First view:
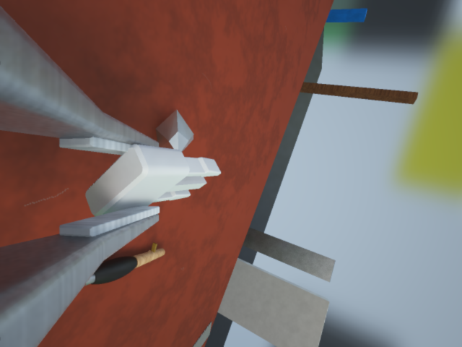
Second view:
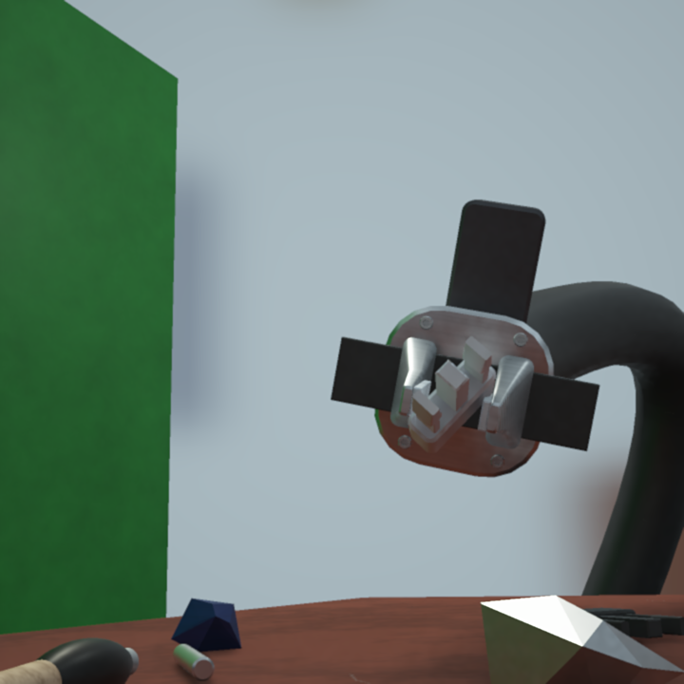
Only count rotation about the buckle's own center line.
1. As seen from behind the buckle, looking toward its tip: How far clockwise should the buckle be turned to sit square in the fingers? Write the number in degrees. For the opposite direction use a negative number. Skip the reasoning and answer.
+32
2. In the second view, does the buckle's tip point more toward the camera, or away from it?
toward
